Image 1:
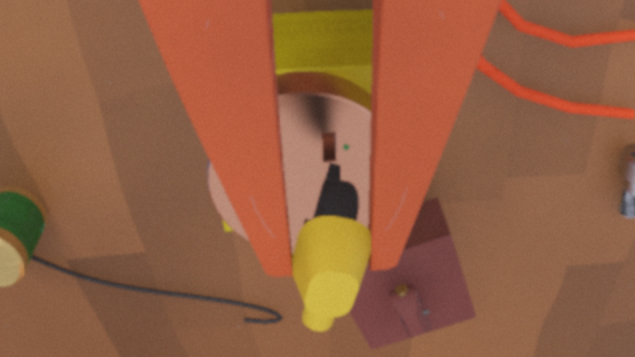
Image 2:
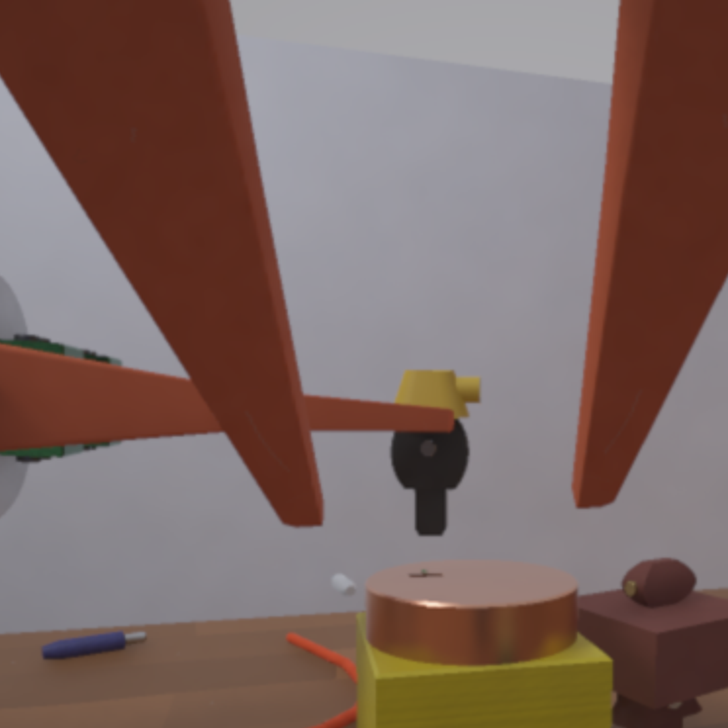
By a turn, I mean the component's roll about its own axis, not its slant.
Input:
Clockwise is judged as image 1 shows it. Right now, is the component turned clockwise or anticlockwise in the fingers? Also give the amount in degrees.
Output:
15° clockwise

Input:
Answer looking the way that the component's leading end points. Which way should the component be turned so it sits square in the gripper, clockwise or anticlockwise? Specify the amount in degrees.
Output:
15° anticlockwise
